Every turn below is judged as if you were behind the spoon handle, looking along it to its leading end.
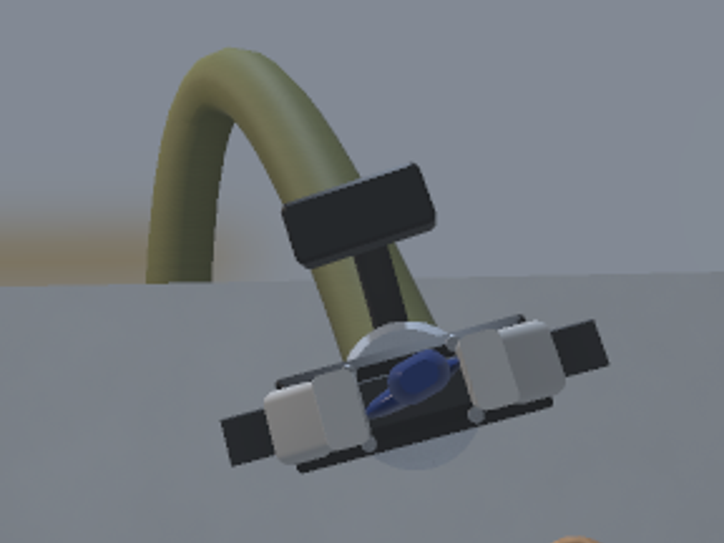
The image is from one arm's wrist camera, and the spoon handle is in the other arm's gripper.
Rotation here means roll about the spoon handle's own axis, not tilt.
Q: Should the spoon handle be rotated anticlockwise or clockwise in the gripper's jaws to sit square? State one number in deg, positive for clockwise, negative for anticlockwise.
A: -14.0
